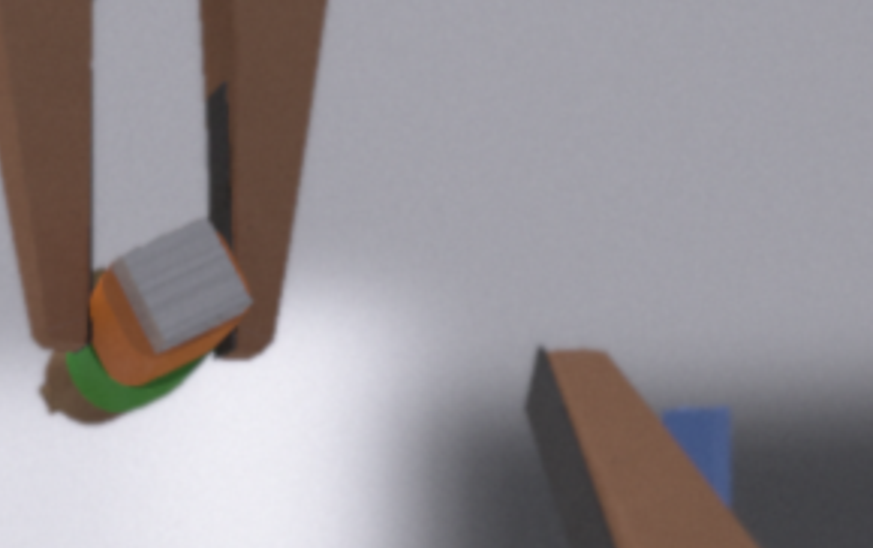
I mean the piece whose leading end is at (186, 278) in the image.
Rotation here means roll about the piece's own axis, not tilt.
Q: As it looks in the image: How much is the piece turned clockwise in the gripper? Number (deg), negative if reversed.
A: -27
